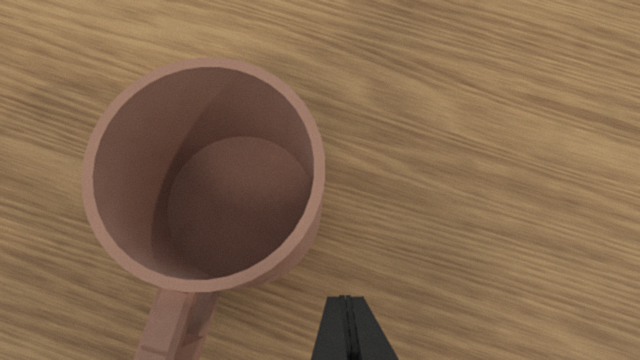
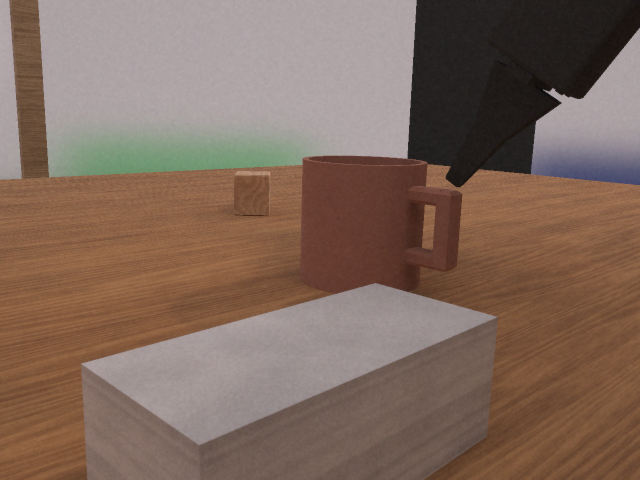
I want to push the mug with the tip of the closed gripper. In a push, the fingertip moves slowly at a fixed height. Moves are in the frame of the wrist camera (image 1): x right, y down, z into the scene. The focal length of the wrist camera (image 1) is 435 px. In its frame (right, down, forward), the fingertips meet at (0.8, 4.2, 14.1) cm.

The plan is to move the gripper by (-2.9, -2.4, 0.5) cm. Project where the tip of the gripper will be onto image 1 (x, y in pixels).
(258, 232)

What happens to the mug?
It slides along with almost no turn.

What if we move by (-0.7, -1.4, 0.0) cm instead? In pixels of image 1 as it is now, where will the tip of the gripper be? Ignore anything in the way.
(323, 266)

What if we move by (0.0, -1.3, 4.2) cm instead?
(339, 247)
